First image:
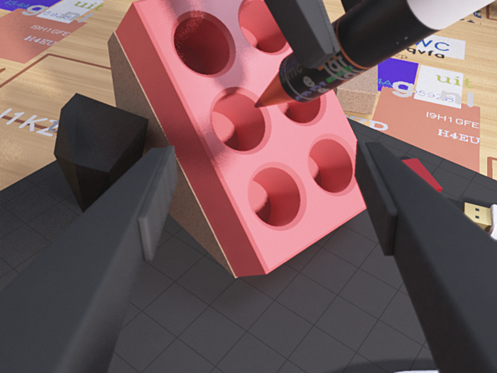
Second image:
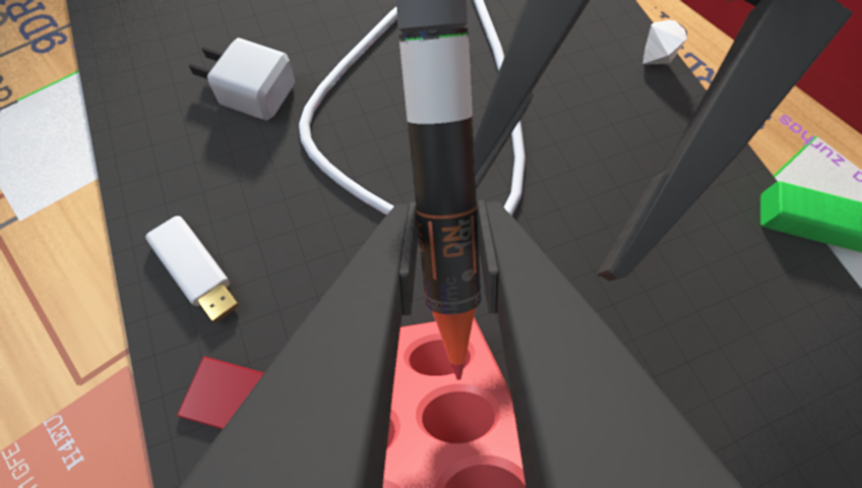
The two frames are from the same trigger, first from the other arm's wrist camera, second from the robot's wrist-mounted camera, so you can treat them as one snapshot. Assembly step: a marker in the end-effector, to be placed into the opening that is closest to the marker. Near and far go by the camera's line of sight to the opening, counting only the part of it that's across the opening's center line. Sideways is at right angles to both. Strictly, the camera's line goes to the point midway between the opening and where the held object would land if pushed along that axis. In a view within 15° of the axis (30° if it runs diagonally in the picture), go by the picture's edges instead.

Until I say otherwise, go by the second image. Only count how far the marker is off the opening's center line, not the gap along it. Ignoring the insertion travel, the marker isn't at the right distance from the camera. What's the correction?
Move it farther from the camera.

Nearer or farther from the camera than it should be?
nearer

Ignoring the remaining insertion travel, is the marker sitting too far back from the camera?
No.

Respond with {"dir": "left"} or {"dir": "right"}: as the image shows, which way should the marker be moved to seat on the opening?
{"dir": "left"}
